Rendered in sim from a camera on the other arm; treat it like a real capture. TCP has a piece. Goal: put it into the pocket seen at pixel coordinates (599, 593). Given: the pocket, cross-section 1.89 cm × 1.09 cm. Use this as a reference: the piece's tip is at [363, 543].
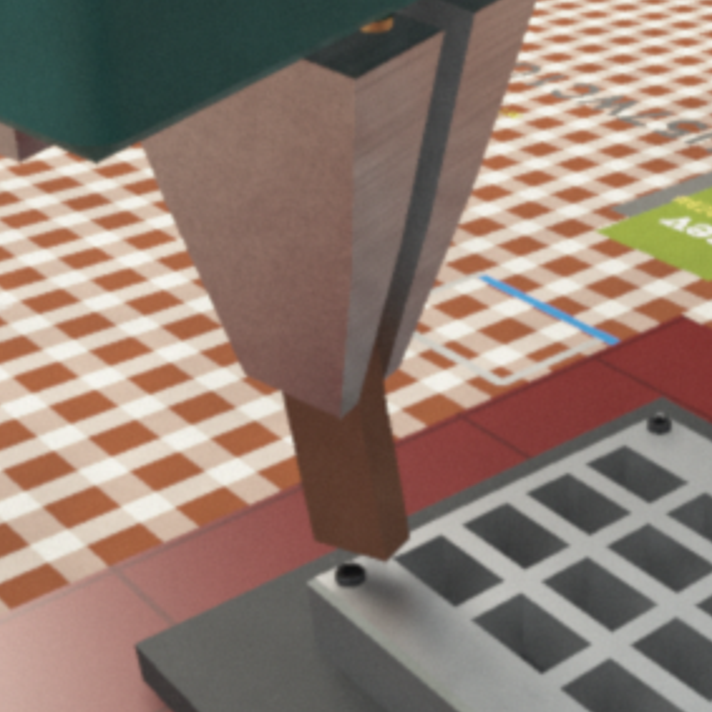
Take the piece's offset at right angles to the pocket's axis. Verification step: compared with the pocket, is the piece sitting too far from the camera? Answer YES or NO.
YES
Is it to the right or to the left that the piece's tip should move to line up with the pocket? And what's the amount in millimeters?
Right, 40 mm
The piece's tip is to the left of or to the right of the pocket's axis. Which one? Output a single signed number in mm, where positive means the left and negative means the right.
40
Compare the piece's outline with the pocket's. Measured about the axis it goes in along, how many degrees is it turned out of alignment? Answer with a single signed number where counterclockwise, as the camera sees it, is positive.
+21.0 degrees
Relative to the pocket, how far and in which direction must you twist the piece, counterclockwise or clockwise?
Twist it 21.0° clockwise.
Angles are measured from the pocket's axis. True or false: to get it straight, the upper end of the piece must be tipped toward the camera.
False
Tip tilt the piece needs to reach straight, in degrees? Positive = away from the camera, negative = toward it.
-2.5°
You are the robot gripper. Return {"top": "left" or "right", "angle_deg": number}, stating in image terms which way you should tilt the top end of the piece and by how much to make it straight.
{"top": "right", "angle_deg": 3.2}
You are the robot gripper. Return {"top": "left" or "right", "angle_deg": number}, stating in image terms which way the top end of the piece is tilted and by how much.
{"top": "left", "angle_deg": 3.2}
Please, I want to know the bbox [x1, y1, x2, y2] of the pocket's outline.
[540, 556, 658, 632]
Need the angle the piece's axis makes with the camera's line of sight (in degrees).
52.0°
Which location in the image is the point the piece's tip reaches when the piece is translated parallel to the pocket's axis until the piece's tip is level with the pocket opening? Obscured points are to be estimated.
[365, 562]
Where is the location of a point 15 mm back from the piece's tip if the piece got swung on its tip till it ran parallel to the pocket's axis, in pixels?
[355, 472]
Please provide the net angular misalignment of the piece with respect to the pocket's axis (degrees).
4.1°
